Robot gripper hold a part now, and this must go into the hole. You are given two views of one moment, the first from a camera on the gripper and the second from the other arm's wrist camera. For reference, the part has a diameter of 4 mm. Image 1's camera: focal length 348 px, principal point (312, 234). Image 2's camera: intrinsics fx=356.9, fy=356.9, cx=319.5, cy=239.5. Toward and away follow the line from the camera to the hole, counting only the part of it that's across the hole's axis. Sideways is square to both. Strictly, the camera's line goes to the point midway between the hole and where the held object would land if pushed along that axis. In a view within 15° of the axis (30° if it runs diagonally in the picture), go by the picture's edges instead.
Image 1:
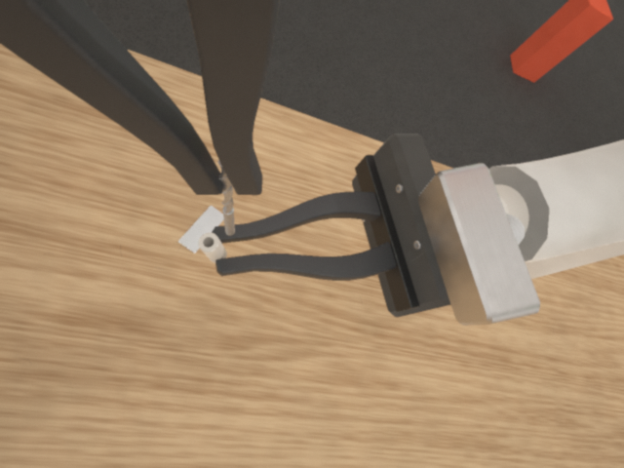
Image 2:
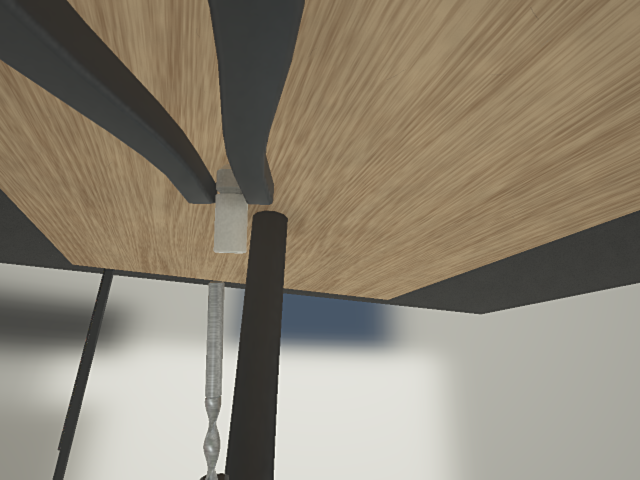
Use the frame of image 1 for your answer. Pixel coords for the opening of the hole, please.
(208, 242)
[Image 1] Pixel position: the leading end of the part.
(230, 231)
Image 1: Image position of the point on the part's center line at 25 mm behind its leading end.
(228, 212)
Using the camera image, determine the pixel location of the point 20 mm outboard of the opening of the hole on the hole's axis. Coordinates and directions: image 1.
(198, 228)
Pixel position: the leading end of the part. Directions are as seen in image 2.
(216, 281)
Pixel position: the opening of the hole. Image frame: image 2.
(230, 252)
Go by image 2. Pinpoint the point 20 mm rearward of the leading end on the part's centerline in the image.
(214, 362)
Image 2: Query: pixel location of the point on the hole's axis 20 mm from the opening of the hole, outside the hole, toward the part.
(227, 322)
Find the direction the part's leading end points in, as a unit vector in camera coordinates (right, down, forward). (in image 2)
[-0.02, -0.98, 0.19]
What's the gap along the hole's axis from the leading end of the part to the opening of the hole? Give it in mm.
8.0 mm
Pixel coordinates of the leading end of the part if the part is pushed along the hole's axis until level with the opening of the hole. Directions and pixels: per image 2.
(217, 251)
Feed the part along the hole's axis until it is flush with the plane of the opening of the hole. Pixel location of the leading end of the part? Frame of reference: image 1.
(232, 236)
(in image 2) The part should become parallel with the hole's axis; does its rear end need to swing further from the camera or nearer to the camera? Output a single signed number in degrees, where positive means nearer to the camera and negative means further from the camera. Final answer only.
-7.0
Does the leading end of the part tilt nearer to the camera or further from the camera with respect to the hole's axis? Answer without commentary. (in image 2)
further
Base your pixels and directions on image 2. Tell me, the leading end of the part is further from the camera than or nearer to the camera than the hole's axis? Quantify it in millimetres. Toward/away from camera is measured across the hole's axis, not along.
10.6 mm nearer
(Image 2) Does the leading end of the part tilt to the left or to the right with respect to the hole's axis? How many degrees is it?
0.6 degrees left
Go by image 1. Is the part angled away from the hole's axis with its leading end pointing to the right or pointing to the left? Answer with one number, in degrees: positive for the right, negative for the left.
-5.3
